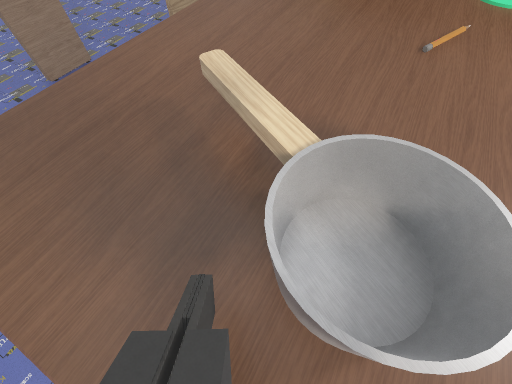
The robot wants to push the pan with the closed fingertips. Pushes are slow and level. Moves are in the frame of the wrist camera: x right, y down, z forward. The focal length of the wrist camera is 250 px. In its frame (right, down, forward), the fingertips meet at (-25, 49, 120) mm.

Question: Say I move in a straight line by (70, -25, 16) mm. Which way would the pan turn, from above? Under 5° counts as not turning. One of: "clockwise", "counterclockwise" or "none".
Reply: none
